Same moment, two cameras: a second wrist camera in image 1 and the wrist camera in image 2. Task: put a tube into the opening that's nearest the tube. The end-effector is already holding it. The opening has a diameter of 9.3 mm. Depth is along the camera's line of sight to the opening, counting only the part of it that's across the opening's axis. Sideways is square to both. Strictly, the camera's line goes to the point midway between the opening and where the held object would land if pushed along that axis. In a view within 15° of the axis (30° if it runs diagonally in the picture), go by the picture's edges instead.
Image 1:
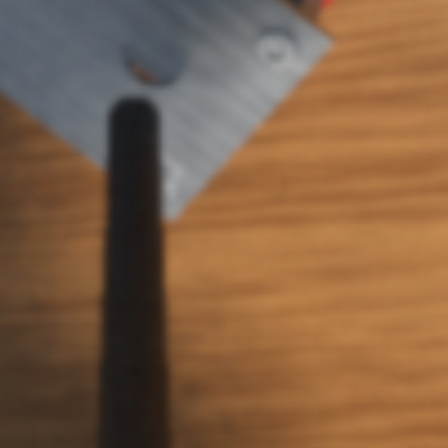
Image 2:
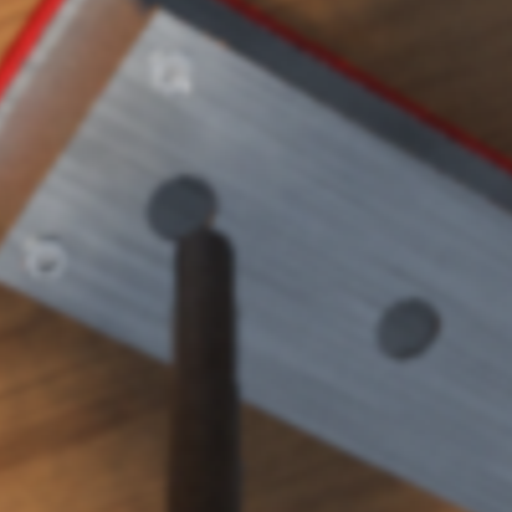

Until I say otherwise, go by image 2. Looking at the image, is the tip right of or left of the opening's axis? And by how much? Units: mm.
0.3 mm left
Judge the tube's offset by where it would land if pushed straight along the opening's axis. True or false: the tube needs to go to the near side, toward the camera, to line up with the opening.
False
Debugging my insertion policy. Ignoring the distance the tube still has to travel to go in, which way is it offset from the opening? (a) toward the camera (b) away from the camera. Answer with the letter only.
a
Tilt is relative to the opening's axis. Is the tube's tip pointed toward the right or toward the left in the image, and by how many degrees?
Toward the right, 13.6°
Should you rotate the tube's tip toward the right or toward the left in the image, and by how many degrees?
Toward the left, 13.6°
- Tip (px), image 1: (134, 119)
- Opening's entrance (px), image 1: (153, 57)
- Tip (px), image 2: (204, 254)
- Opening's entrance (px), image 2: (182, 208)
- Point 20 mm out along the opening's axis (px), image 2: (224, 283)
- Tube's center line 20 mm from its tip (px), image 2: (204, 345)
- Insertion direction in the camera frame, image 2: [-0.25, -0.32, 0.91]
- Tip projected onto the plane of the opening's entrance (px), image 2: (174, 199)
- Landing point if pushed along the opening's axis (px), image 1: (161, 67)
